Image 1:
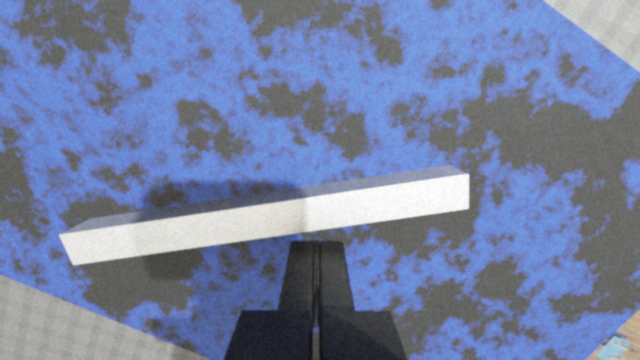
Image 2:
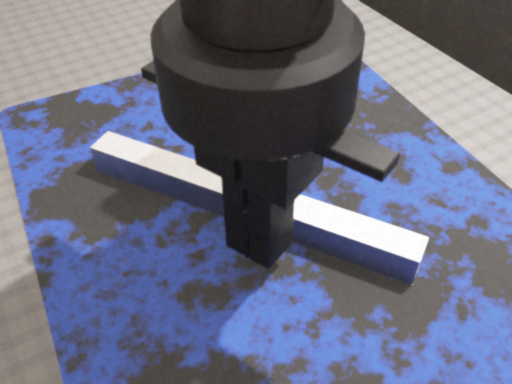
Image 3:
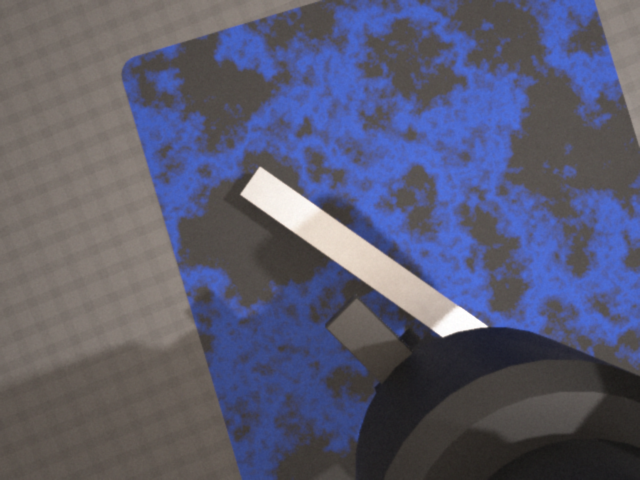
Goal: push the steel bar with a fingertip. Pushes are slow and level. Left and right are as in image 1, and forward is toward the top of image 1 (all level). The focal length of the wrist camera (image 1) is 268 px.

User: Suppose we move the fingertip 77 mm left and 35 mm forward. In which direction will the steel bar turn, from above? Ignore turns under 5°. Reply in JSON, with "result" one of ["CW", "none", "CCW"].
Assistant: {"result": "CW"}
